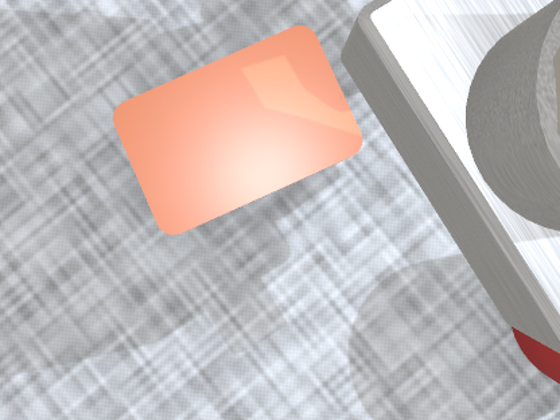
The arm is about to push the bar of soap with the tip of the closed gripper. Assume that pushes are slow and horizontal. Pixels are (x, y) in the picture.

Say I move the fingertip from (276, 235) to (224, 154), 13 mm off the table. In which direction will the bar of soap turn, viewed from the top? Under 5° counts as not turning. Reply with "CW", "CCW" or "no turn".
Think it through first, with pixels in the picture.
In the picture, it goes mostly up.
The center of mass is at (239, 131).
The push's line passes left of the center of mass.
Pushing up, left of the center of mass, turns it clockwise.
Answer: CW
